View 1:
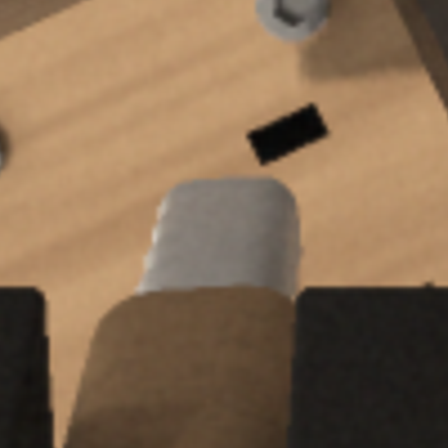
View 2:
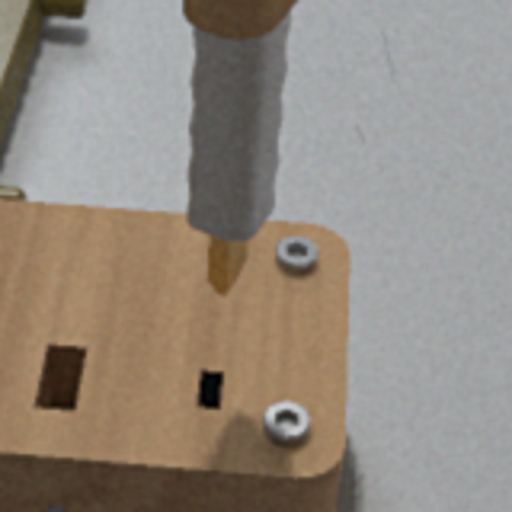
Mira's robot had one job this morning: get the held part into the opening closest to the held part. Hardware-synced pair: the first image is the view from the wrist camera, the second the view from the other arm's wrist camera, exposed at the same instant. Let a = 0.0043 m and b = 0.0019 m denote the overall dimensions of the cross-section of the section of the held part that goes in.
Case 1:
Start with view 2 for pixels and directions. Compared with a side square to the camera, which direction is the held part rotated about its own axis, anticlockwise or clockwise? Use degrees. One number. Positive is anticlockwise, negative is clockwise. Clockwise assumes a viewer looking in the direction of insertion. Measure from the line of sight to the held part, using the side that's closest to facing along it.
-23
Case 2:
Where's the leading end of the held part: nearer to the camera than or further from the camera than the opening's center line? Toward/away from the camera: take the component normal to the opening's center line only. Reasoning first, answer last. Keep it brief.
View 2: tip at (226, 288), opening at (210, 389)
View 1: tip at (239, 187), opening at (288, 134)
Let g be the gap along the axis, d the offset away from view 2's camera, and s the offset to the right in view 2
s ≈ 1.0 mm
In view 2 it looks 9.1 mm out along the axis: 0.64 g + 0.77 d = 9.1
In view 1 it looks -2.7 mm across the axis (right is positive): -0.87 d - 0.49 s = -2.7
Solving: g = 11.2 mm, d = 2.5 mm
Answer: further
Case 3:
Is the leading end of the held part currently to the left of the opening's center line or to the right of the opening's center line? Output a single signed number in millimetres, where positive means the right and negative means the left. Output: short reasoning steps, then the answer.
Tip at (226, 288), opening at (210, 389)
Gap along the axis ≈ 11.1 mm
Pushed straight in, it lands at (221, 369)
Its miss has a component of 10.5 px to the right
Scale that way ≈ 10.54 px/mm
Offset = 10.5 / 10.54 = 1.0 mm
Answer: 1.0
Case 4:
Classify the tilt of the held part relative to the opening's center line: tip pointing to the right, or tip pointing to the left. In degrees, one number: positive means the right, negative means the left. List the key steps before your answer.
Tip at (226, 288)
20 mm back along its center line: (236, 114)
If it were straight, that would be at (234, 119)
The difference has a component of 1.8 px to the right
At about 12.21 px/mm, that's 1.8 / 12.21 = 0.1 mm
Its back end leans asin(0.1 / 20) = 0° that way
Answer: 0
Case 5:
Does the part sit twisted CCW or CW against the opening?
It sits twisted 21° CW.
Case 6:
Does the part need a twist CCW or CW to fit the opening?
It needs a 21° twist CCW.
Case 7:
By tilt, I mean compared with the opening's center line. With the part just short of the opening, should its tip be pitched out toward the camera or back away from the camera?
Back away from the camera
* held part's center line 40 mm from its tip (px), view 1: (193, 422)
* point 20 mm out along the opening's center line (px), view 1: (286, 223)
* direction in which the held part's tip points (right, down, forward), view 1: [0.00, -0.24, 0.97]
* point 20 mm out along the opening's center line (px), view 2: (217, 238)
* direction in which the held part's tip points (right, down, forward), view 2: [-0.04, 0.76, 0.65]
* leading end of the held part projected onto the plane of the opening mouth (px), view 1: (242, 140)
